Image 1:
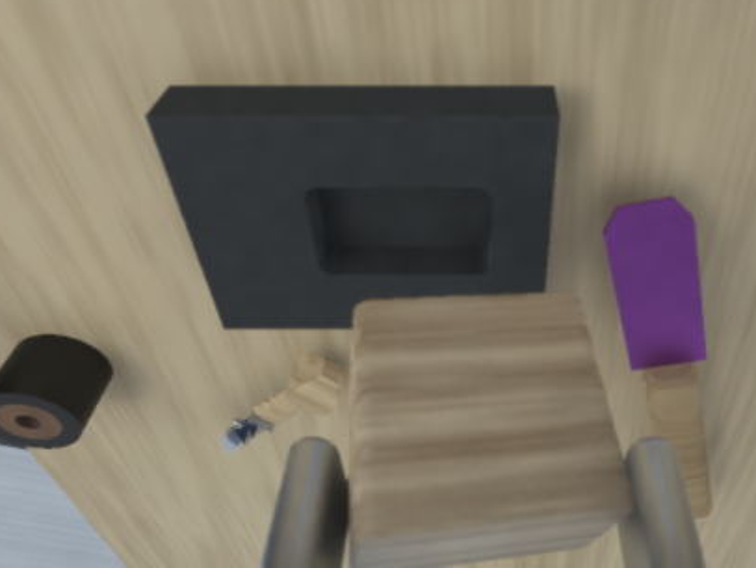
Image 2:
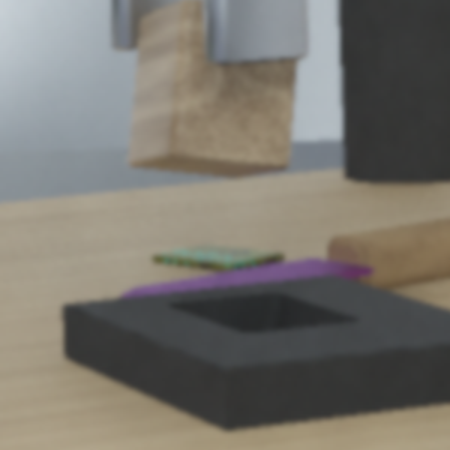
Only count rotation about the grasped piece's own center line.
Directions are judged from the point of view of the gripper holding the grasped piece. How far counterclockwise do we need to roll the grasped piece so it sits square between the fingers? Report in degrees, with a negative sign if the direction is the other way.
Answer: 11

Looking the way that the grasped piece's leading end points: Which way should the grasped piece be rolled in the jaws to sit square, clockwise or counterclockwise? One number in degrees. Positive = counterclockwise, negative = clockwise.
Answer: 11

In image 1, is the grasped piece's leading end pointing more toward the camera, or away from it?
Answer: Away

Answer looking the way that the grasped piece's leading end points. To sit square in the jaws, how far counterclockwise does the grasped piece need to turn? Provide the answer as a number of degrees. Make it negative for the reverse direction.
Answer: 11
